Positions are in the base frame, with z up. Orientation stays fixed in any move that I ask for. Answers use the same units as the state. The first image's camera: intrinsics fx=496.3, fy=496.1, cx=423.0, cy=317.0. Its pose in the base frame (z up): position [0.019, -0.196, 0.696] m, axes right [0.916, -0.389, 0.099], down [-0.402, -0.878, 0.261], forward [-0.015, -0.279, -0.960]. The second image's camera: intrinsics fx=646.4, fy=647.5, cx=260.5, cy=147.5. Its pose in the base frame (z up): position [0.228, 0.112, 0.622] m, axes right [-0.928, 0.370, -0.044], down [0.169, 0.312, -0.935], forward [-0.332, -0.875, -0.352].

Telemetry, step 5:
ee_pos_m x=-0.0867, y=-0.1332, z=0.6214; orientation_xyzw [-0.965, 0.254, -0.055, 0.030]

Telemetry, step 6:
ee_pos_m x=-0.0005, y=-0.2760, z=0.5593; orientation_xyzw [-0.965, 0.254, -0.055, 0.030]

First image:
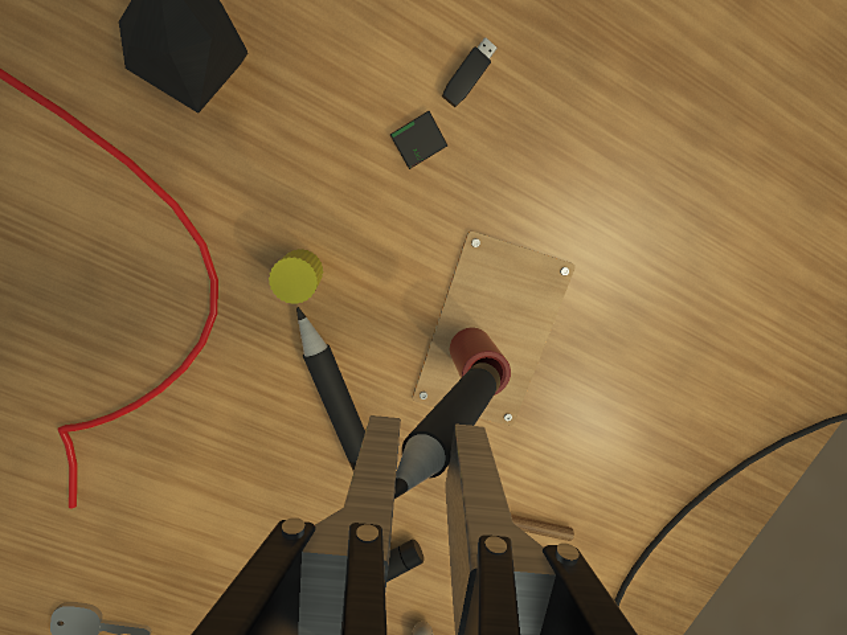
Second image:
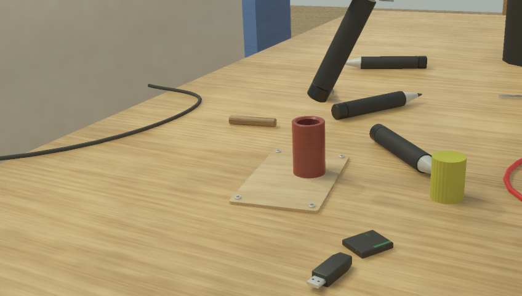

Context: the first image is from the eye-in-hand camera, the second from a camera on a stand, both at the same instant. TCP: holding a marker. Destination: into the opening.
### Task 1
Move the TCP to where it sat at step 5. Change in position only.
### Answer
x=-0.0862, y=0.1428, z=0.0621
